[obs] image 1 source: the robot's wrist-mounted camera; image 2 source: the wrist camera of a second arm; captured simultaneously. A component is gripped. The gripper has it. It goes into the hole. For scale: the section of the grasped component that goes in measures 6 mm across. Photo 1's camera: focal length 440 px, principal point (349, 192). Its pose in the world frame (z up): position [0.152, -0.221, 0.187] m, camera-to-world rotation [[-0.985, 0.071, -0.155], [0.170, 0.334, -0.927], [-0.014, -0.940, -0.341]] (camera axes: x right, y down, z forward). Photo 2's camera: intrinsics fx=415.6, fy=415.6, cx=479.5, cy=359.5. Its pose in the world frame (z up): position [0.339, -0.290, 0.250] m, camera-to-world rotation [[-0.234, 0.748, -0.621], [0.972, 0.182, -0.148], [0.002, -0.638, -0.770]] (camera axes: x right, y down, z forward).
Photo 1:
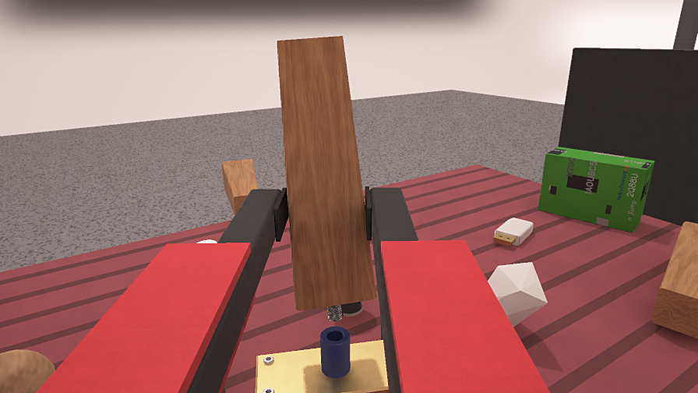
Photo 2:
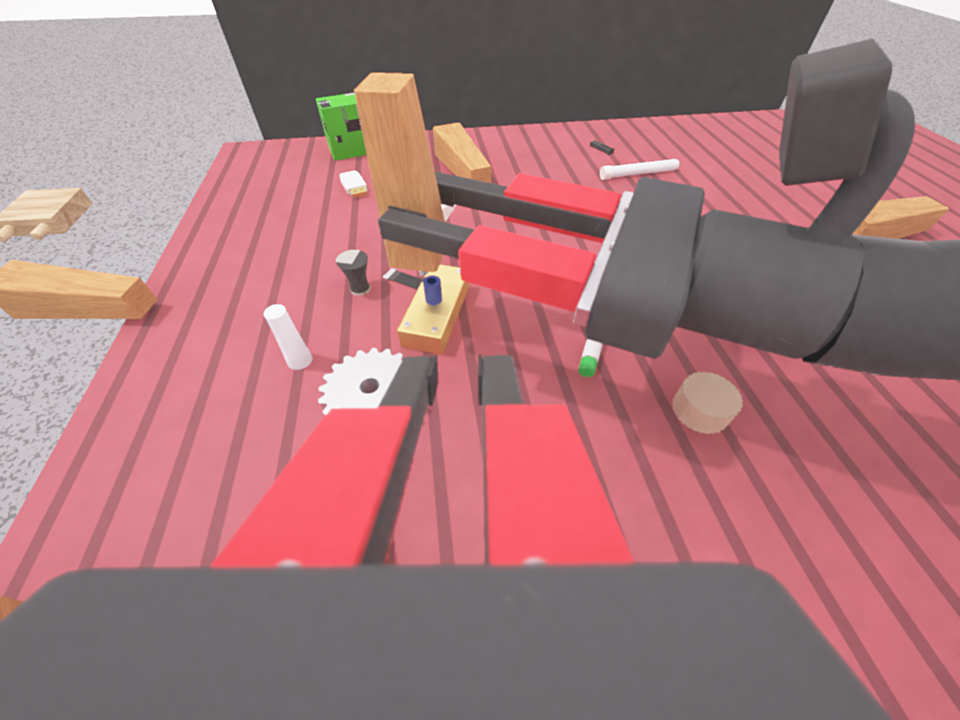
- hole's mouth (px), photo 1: (334, 335)
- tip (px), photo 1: (335, 317)
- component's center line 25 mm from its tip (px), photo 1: (330, 264)
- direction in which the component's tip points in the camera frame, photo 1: [0.07, 0.95, 0.31]
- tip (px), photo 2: (424, 272)
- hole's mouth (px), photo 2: (431, 280)
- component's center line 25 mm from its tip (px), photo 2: (417, 241)
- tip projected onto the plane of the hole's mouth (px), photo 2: (424, 278)
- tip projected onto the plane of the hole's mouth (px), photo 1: (335, 326)
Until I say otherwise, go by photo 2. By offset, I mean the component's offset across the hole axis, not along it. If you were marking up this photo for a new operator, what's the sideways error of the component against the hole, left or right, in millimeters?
Left, 4.5 mm
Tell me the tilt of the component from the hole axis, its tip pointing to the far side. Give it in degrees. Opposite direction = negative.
2
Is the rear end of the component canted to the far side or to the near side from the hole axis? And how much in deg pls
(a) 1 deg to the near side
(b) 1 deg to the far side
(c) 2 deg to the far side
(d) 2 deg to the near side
d
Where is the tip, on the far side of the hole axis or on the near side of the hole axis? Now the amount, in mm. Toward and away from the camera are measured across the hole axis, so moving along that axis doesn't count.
far side, 3.0 mm
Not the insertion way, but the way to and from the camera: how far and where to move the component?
3.0 mm closer to the camera
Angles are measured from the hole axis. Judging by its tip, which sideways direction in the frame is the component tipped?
Right
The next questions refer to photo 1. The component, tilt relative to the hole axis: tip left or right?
right
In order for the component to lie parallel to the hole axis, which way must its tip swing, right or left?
left
